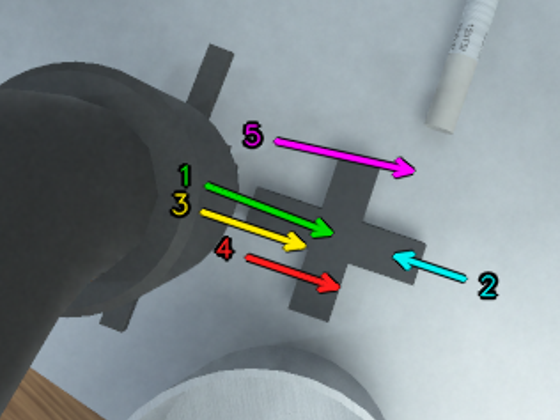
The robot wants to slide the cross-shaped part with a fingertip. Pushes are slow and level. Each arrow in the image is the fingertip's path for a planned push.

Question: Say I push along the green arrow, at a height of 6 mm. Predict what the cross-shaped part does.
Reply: It slides along with almost no turn.
